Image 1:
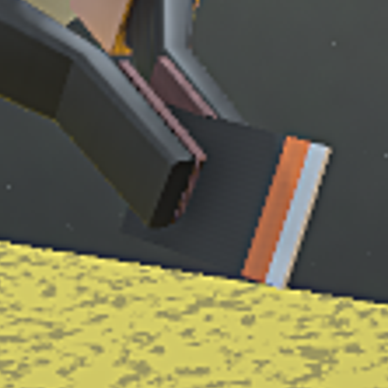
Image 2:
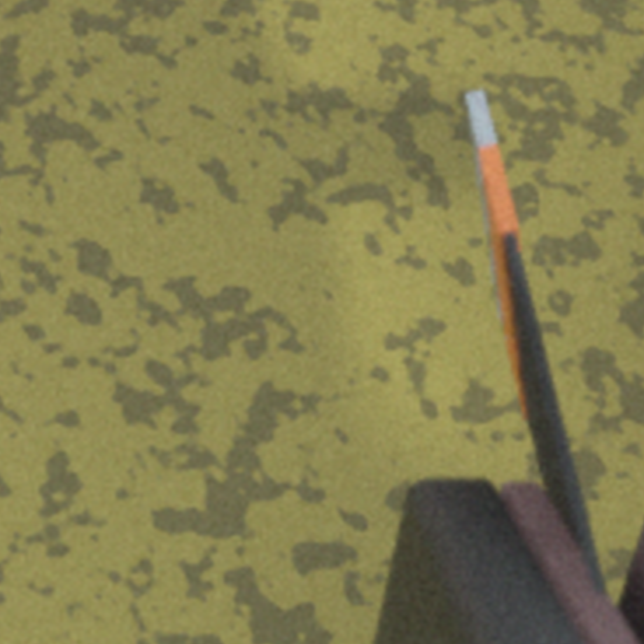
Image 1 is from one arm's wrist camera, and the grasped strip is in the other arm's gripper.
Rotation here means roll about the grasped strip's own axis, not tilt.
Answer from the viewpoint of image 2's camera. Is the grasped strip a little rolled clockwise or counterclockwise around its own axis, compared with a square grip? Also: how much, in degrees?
23 deg counterclockwise

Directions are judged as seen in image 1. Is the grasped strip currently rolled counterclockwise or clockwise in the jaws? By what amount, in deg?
23 deg clockwise

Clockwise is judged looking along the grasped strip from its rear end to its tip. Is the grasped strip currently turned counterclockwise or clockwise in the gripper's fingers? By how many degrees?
23 deg counterclockwise
